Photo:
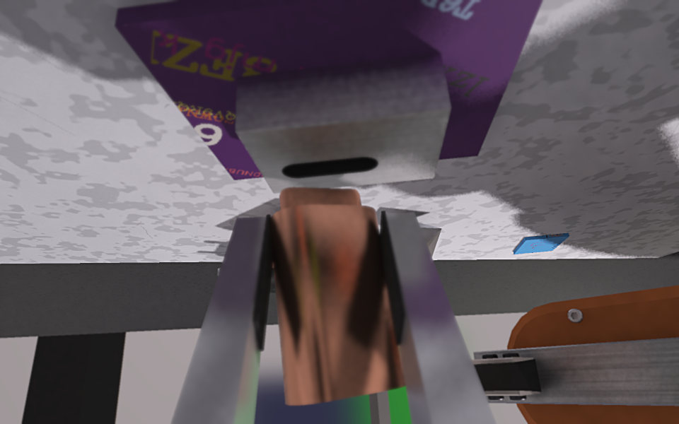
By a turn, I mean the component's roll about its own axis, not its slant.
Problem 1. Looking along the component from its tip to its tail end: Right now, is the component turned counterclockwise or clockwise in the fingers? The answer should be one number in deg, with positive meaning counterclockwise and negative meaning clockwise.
22
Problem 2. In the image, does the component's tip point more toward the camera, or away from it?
Away
